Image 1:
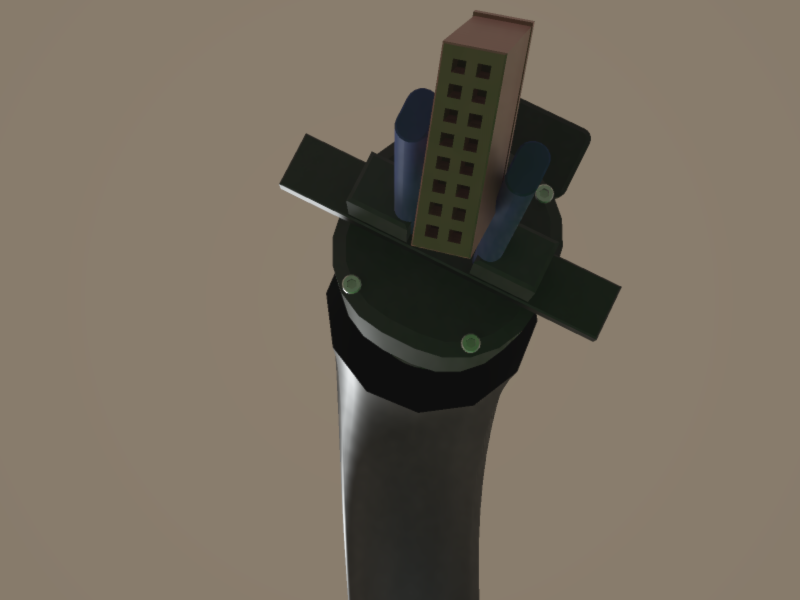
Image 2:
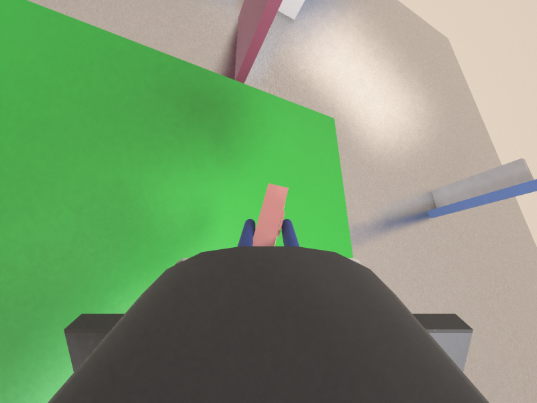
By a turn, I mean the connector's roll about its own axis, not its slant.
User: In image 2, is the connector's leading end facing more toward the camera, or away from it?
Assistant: Away
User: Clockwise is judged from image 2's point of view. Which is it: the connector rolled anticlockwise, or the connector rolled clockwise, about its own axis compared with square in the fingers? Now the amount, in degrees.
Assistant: 14 degrees clockwise
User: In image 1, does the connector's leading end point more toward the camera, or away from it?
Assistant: Toward
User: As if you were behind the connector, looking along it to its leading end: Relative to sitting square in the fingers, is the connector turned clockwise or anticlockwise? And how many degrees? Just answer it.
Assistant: 14 degrees clockwise
